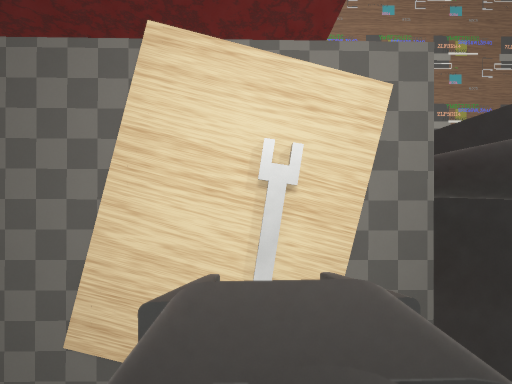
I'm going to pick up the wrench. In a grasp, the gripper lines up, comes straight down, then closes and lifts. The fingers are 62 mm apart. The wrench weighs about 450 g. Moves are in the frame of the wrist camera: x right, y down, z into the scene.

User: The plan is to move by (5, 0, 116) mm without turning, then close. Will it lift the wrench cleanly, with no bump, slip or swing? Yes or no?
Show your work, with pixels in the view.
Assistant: Open fingertips: (239, 240) and (296, 240)
Their height above the table: 4 mm
Way in: clear.
The fingers overlap it by 7 mm from their tips.
Width at the pads: 20 mm
Once gripped, the pads press on it about 10° from head-on.
Weight: about 450 g
Center of mass: (268, 237), 4 mm horizontally from the middle of where it's gripped
The pads can hold that.
Answer: Yes

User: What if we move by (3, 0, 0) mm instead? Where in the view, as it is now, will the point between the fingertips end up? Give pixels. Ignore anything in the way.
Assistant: (275, 277)

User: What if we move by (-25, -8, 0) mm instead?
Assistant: (229, 264)

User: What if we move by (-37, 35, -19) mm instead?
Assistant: (204, 353)

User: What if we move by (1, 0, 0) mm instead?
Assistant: (272, 278)
